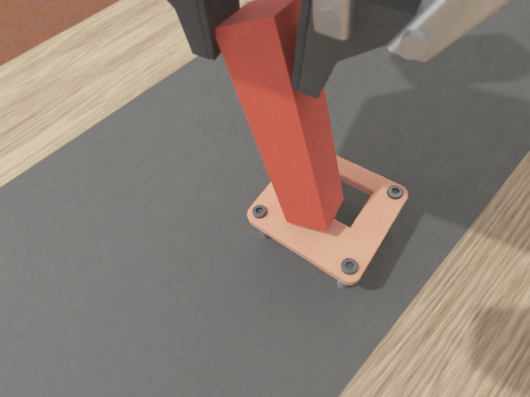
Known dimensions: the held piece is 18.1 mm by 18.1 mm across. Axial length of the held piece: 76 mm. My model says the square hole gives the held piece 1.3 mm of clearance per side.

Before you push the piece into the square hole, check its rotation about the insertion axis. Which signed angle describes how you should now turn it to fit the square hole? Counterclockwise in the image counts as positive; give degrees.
-10°
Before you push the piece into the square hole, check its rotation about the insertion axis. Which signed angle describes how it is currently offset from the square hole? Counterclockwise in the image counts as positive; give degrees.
+10°
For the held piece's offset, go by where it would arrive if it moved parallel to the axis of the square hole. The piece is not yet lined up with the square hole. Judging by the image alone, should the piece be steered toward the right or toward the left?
Toward the right
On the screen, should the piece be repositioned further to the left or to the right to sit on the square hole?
It should be repositioned further to the right.
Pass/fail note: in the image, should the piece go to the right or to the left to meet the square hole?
To the right
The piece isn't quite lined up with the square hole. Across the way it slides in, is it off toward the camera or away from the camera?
toward
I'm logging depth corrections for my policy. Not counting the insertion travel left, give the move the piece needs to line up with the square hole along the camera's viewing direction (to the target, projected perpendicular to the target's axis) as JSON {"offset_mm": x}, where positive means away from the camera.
{"offset_mm": 10}
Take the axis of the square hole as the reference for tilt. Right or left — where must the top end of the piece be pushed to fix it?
It must be pushed to the right.
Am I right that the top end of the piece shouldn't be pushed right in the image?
No
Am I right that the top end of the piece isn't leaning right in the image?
Yes
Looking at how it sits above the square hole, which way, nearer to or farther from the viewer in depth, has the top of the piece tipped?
Away from the viewer
